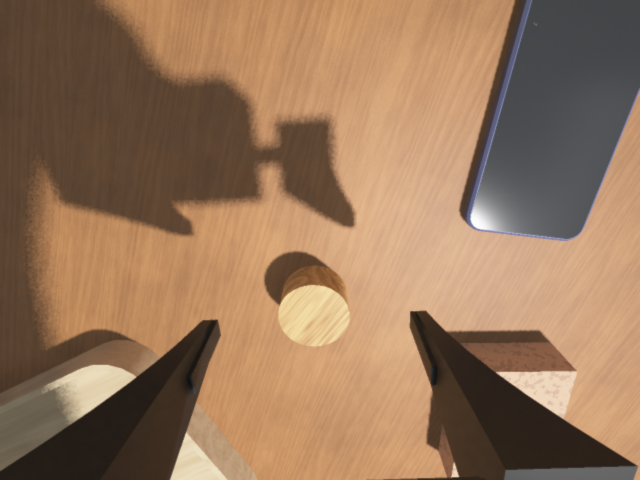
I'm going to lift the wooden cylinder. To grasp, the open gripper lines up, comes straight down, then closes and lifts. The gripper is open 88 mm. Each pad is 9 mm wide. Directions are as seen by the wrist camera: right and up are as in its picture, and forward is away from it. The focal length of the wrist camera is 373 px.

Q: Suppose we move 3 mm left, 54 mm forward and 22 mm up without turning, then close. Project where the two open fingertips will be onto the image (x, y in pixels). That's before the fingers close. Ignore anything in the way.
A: (238, 270) and (382, 263)

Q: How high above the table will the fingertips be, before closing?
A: 8 mm

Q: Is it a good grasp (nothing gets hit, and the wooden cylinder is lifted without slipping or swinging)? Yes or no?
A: No

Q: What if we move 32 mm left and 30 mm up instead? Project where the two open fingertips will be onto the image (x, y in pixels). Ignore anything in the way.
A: (150, 262) and (339, 253)

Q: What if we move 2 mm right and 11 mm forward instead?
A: (229, 322) and (408, 314)

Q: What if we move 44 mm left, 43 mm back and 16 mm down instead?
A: (60, 401) and (310, 392)

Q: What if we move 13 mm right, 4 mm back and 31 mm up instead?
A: (245, 260) and (439, 251)

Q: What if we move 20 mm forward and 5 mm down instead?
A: (230, 326) and (400, 319)

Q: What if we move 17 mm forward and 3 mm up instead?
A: (228, 313) and (401, 306)

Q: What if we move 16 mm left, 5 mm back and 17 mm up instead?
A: (180, 293) and (375, 284)
